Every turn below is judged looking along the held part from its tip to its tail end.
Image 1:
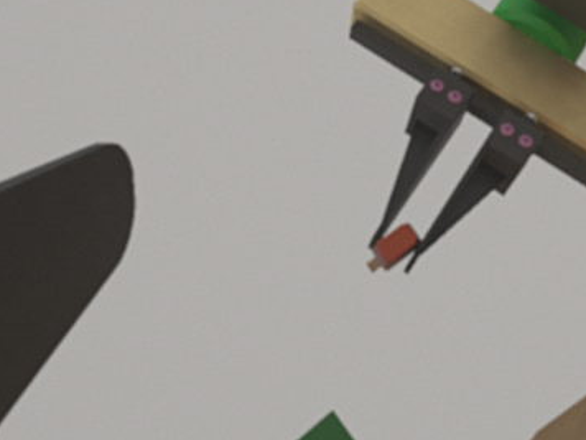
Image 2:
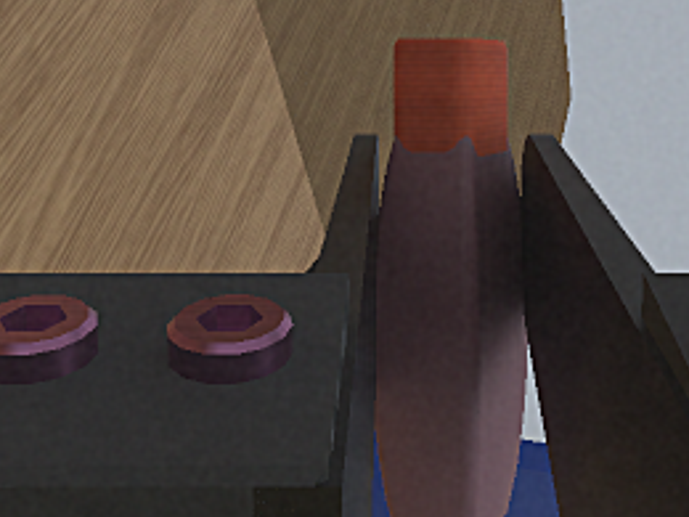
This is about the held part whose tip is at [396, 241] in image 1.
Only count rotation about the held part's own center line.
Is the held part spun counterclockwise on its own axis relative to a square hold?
no
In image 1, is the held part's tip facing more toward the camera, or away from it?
toward
